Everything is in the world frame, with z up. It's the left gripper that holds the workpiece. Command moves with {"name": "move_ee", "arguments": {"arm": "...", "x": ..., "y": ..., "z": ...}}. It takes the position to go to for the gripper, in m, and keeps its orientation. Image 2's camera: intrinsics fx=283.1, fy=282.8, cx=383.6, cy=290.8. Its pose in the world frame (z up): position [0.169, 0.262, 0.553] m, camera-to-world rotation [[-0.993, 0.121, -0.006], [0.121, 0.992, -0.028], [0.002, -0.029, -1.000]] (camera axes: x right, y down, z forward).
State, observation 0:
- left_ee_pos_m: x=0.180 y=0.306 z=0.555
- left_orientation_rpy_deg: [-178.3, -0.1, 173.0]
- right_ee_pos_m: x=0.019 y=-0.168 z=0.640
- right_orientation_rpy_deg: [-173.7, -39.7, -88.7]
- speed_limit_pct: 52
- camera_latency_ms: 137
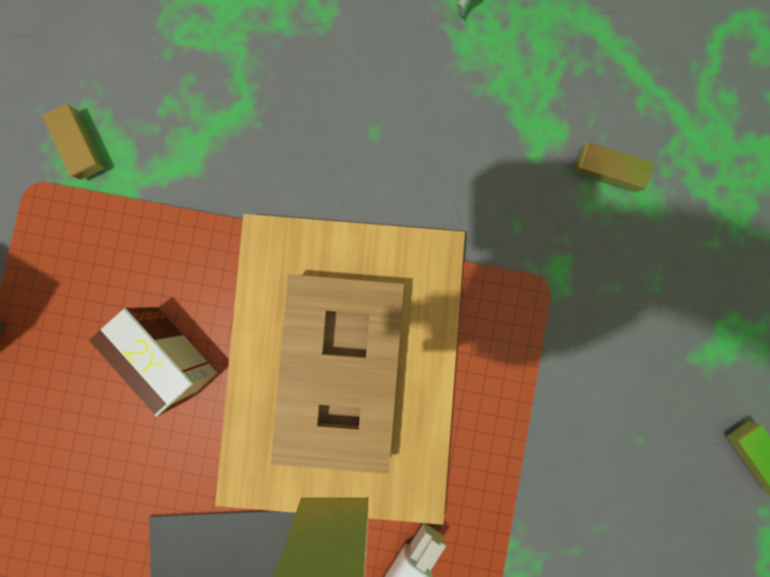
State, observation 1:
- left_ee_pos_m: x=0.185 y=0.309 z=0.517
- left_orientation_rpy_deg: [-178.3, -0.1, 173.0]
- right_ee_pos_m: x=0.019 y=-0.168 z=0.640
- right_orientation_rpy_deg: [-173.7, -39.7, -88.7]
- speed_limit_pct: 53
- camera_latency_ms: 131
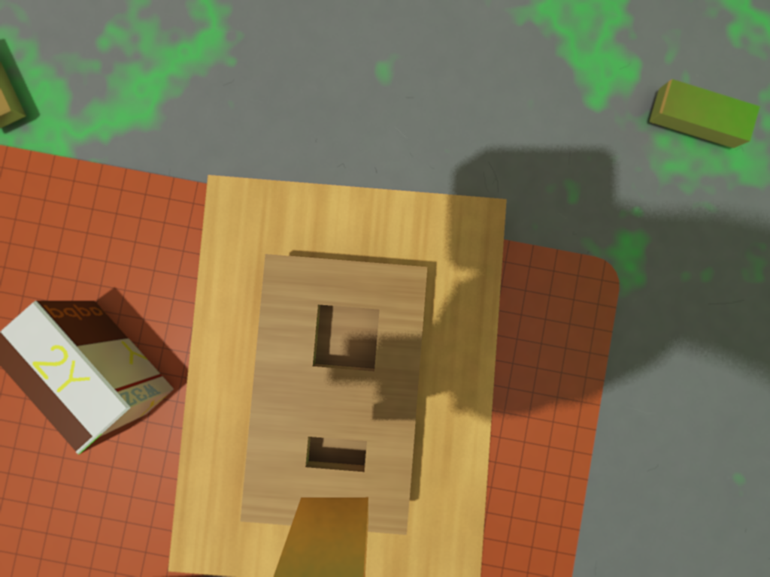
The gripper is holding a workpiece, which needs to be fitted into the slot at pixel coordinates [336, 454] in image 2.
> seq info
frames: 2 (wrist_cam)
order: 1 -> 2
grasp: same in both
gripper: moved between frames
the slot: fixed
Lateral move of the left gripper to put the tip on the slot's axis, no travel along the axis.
{"name": "move_ee", "arguments": {"arm": "left", "x": 0.191, "y": 0.314, "z": 0.517}}
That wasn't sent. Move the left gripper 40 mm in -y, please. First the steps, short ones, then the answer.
Now at x=0.185 y=0.309 z=0.517
Move by x=0.000 y=-0.040 z=0.000
x: 0.185 + 0.000 = 0.185
y: 0.309 - 0.040 = 0.269
z: 0.517 + 0.000 = 0.517
=> {"name": "move_ee", "arguments": {"arm": "left", "x": 0.185, "y": 0.269, "z": 0.517}}
